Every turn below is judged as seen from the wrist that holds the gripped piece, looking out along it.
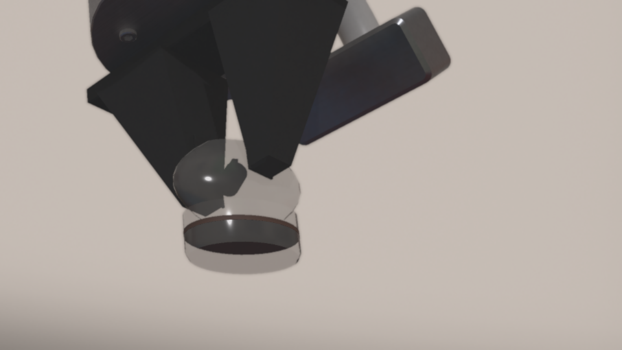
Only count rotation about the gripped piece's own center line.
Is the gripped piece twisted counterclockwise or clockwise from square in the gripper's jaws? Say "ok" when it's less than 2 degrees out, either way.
Clockwise
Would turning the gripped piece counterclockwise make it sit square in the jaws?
Yes
